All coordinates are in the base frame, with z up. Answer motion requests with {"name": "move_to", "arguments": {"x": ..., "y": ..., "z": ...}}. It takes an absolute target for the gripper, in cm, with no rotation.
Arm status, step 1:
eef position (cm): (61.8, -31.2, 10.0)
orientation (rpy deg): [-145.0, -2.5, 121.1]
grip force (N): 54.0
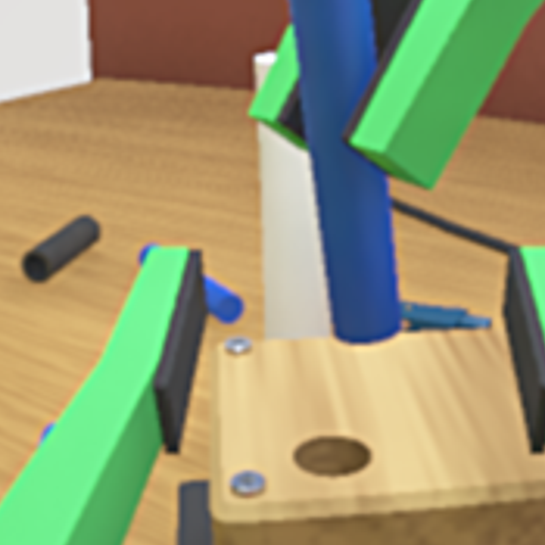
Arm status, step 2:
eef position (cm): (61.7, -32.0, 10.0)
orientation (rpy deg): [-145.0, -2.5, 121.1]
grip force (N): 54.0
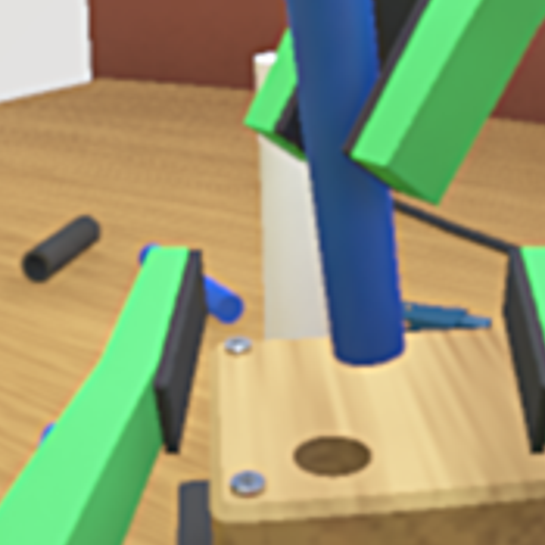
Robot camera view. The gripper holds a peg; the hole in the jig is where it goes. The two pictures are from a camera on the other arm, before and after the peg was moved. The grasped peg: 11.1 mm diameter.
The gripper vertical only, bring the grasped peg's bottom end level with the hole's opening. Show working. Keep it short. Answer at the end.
Now at (61.7, -32.0, 10.0)
Move by (0.0, 0.0, -1.5)
x: 61.7 + 0.0 = 61.7
y: -32.0 + 0.0 = -32.0
z: 10.0 - 1.5 = 8.5
=> {"name": "move_to", "arguments": {"x": 61.7, "y": -32.0, "z": 8.5}}
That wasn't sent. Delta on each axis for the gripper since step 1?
(-0.1, -0.8, 0.0)
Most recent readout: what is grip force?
54.0 N
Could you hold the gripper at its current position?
{"name": "move_to", "arguments": {"x": 61.7, "y": -32.0, "z": 10.0}}
